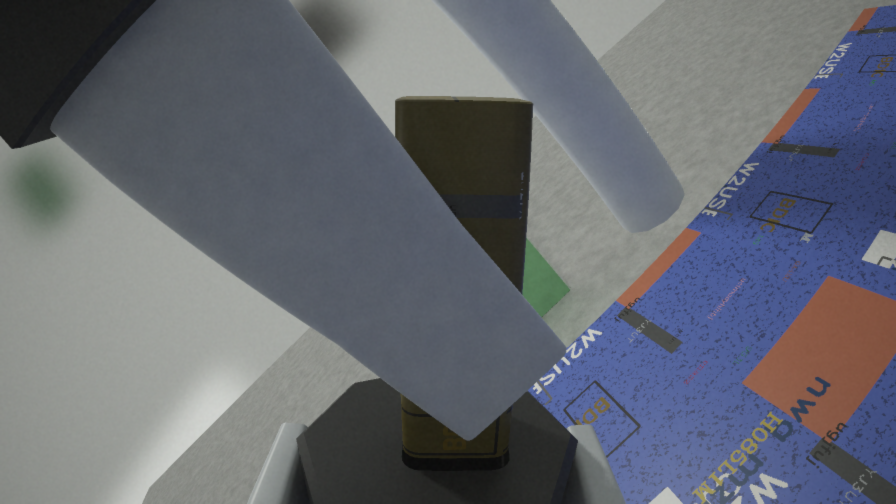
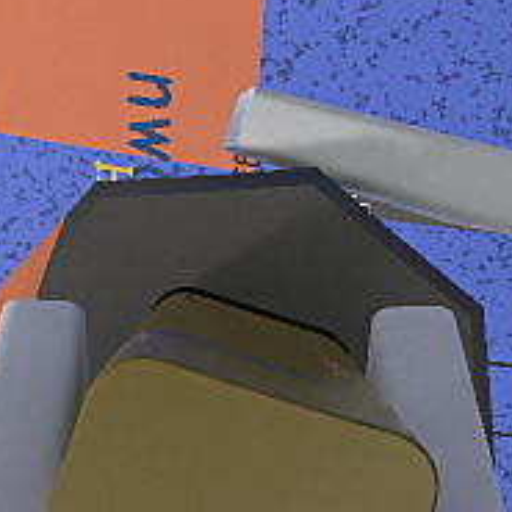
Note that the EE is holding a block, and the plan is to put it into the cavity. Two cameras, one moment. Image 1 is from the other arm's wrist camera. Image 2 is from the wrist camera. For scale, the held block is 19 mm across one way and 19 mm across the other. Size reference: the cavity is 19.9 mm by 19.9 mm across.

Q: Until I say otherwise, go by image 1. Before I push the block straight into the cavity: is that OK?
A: Yes. It's lined up and straight, so guide it straight in.
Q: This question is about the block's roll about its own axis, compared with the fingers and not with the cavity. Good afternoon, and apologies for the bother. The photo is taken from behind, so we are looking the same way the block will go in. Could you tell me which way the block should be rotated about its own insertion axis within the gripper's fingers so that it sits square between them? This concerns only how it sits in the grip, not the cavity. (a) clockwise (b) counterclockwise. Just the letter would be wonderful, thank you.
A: b
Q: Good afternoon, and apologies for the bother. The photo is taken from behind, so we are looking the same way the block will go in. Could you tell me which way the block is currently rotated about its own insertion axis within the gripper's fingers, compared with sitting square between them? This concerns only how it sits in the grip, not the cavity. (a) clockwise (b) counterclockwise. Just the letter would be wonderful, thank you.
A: a
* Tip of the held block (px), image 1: (454, 425)
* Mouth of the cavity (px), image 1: (454, 435)
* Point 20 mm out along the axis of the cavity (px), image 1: (457, 347)
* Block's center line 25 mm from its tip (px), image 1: (457, 308)
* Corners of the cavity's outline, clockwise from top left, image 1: (406, 405), (500, 405), (512, 469), (400, 470)
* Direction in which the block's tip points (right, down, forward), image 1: [-0.01, 0.94, 0.33]
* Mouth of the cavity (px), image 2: (229, 406)
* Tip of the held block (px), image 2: (228, 410)
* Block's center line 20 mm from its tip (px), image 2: (226, 444)
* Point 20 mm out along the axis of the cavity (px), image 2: (228, 439)
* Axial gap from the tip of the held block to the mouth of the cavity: 2.4 mm
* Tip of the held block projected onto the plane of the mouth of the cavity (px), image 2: (228, 406)
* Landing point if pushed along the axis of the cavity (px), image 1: (454, 435)
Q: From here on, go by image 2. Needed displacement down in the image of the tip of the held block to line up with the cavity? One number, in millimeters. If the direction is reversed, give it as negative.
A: -0.1
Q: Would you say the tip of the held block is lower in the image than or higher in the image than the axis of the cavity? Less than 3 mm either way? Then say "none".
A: none
